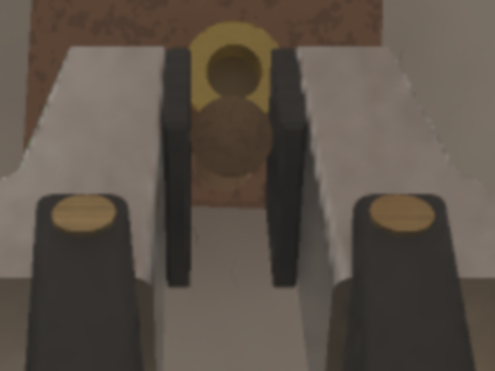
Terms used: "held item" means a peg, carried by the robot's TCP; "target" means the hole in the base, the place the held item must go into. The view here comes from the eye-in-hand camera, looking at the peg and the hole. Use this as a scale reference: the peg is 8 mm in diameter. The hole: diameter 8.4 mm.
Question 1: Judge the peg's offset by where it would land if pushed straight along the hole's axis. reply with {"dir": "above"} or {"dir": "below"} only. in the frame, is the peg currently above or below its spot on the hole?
{"dir": "below"}

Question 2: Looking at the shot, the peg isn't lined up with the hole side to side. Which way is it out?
Left
